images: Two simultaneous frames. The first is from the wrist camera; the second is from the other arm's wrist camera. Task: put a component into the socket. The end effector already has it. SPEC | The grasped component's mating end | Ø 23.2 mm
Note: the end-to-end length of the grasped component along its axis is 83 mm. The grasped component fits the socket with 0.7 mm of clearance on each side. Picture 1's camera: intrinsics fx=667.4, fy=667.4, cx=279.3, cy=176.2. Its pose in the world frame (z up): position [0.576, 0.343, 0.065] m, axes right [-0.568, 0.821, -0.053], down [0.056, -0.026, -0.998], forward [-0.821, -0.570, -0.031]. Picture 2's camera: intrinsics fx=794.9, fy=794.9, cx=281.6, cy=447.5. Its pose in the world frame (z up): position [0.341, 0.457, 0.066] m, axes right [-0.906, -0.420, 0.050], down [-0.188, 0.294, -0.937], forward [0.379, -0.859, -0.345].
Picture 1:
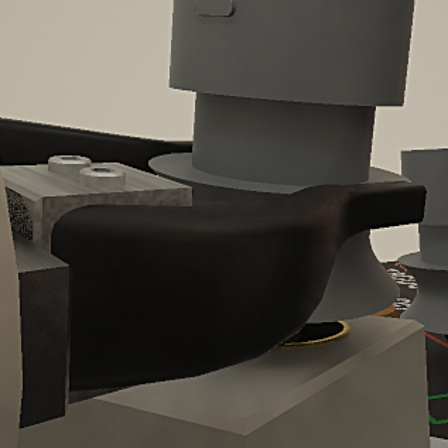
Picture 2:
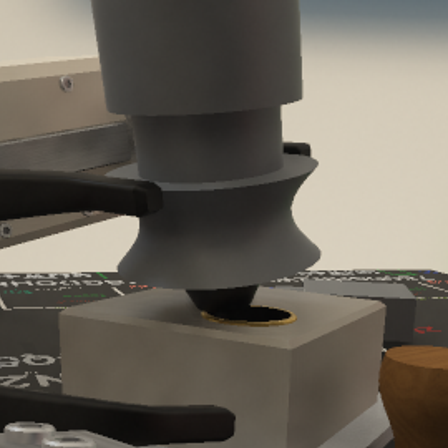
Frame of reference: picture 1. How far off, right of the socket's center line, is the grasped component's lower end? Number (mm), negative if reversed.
-6.1
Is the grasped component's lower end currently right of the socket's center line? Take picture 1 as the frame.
No
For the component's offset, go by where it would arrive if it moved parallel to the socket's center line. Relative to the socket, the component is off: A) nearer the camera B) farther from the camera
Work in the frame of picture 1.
A
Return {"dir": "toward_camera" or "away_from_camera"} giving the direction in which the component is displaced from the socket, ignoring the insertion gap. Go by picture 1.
{"dir": "toward_camera"}
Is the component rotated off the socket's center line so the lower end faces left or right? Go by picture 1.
Left
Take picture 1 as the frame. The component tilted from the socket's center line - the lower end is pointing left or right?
Left
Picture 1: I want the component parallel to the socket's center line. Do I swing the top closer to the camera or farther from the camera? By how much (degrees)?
Farther, 7 degrees
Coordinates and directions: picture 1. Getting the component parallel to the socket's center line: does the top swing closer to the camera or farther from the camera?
Farther
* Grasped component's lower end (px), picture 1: (267, 330)
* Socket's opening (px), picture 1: (293, 328)
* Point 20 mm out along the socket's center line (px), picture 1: (288, 246)
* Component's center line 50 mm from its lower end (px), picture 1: (284, 114)
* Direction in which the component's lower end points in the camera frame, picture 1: [-0.08, 0.98, 0.16]
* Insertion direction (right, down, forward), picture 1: [0.05, 1.00, 0.03]
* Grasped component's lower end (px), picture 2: (223, 303)
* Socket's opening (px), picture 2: (249, 313)
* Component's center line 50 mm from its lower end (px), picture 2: (207, 120)
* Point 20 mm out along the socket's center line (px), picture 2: (251, 242)
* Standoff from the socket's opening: 1.7 mm
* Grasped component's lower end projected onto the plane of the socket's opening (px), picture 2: (223, 308)
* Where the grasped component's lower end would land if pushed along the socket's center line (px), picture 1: (267, 337)
